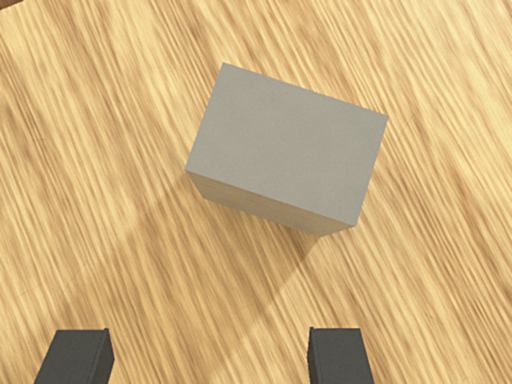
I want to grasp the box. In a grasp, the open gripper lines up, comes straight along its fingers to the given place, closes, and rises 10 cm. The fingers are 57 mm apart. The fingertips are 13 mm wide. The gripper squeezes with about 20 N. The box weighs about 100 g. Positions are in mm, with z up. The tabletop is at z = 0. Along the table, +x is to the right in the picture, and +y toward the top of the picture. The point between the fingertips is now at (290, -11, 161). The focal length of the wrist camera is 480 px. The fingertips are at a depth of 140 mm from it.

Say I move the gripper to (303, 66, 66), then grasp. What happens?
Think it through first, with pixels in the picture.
Open fingertips: (194, 156) and (306, 156)
Their height above the table: 66 mm
Way in: a finger hits the box at (336, 219).
Answer: A finger hits the box on the way in.

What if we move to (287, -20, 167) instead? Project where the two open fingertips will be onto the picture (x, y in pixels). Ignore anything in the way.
(90, 381) and (298, 380)

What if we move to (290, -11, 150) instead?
(121, 337) and (303, 336)
